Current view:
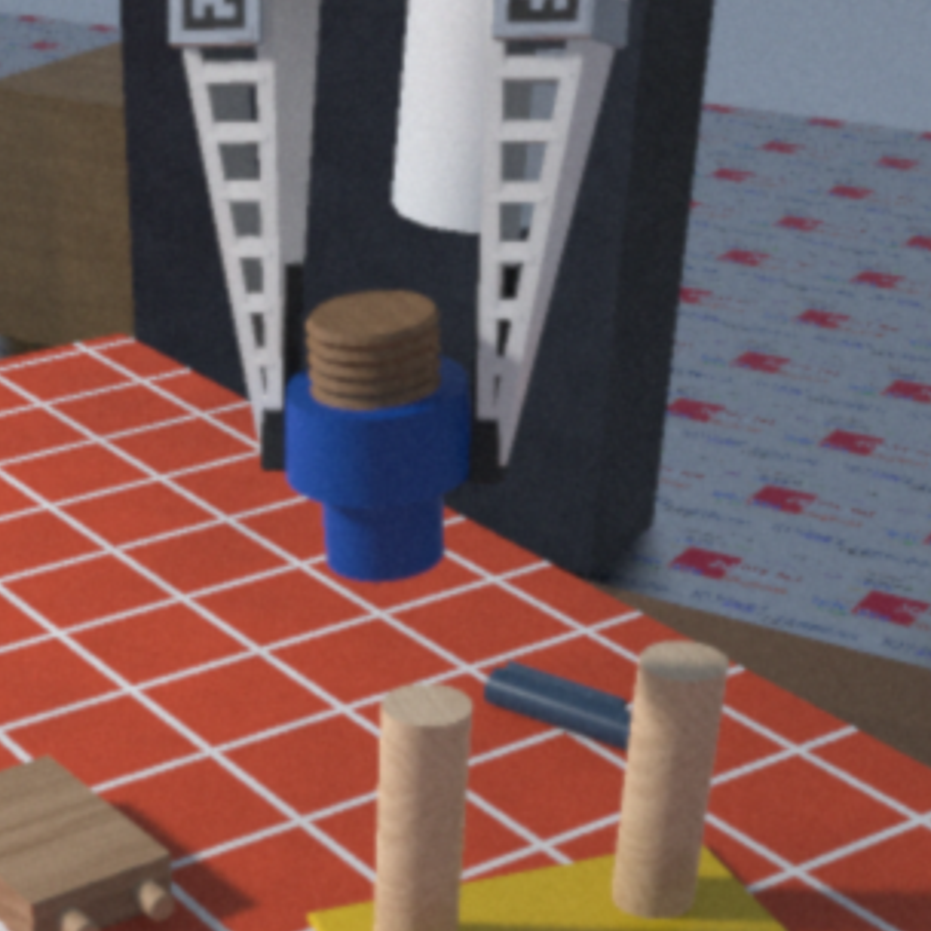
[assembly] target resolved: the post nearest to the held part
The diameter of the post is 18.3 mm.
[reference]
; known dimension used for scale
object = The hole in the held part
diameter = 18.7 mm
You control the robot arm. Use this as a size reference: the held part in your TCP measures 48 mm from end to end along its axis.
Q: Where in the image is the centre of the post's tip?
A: (426,704)
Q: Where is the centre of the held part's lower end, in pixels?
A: (385,556)
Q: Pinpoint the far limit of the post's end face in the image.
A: (427,683)
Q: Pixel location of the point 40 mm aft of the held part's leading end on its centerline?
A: (374,356)
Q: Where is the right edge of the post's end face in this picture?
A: (472,705)
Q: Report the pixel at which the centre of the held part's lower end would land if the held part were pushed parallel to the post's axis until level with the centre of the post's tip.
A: (381,682)
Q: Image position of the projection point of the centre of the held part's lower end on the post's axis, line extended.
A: (433,576)
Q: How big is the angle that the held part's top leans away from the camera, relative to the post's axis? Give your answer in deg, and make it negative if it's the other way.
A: -2
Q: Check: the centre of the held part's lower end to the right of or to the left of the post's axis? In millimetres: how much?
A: left, 9.5 mm
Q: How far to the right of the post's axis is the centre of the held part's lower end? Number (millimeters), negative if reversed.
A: -9.5
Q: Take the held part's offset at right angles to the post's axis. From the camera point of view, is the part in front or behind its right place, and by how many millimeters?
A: Behind, 9.3 mm
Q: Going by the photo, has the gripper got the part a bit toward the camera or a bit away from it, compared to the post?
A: A bit away from the camera, 9.3 mm.
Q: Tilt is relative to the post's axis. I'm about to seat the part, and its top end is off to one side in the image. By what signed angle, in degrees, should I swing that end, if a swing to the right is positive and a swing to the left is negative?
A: 5°
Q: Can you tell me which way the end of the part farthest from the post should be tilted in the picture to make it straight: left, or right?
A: Right
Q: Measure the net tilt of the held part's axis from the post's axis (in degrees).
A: 5 degrees
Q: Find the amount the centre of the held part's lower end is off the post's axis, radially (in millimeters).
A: 13.2 mm
